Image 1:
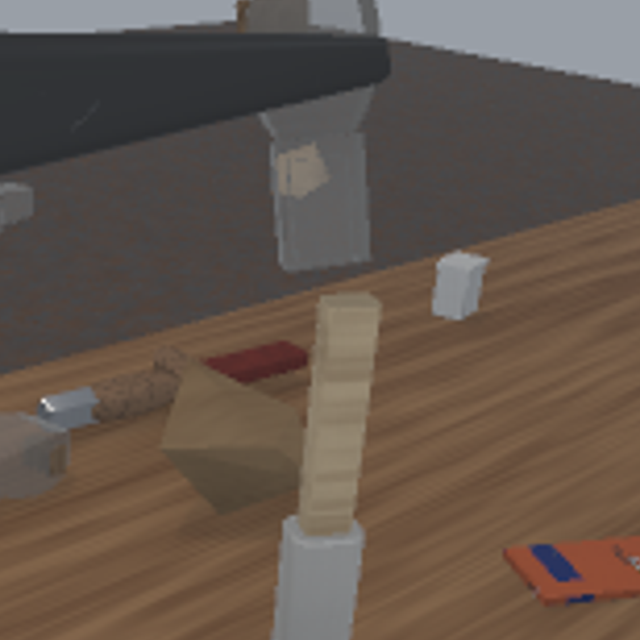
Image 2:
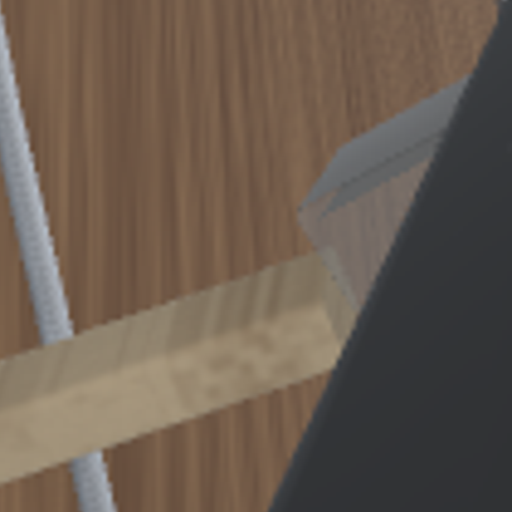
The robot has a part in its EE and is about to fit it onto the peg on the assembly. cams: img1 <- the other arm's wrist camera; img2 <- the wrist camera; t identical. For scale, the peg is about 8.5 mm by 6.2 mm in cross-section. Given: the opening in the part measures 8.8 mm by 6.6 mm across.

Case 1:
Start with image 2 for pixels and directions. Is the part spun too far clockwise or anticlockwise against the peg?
clockwise
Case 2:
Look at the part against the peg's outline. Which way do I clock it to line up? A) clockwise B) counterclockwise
B
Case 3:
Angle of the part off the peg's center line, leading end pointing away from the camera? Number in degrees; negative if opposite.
+12.1
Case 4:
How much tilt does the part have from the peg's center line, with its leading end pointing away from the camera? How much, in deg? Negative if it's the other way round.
+12.1
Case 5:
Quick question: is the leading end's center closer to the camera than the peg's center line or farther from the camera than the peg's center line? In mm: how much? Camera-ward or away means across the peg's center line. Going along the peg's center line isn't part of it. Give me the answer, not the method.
Closer, 5.3 mm
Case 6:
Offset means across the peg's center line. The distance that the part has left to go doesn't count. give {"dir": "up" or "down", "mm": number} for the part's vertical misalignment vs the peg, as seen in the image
{"dir": "up", "mm": 4.3}
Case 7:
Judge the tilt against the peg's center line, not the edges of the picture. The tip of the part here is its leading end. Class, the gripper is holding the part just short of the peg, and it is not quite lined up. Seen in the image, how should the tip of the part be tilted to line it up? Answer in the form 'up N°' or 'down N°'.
up 8.6°
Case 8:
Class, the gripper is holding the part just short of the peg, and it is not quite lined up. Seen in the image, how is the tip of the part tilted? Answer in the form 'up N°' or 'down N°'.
down 8.6°
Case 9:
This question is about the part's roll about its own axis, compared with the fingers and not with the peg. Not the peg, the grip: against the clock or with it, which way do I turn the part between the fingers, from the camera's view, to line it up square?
against
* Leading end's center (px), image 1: x=324, y=263
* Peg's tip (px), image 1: x=350, y=300
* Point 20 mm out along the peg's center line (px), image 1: x=366, y=163
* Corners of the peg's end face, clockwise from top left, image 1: x=317, y=294, x=369, y=292, x=383, y=306, x=330, y=309
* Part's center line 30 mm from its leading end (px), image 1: x=308, y=49
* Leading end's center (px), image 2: x=354, y=237
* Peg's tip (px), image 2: x=340, y=303
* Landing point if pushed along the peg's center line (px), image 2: x=307, y=253
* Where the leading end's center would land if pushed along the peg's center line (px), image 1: x=322, y=287
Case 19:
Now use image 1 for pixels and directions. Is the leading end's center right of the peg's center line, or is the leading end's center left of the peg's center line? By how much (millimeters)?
Left, 4.6 mm
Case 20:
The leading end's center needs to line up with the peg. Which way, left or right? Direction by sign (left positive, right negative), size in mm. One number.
-4.6
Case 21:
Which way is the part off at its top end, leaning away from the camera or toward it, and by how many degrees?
Away from the camera, 10.5°
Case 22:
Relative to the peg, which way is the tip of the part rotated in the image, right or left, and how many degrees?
Right, 10.5 degrees
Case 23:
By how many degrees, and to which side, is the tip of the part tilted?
10.5° to the right
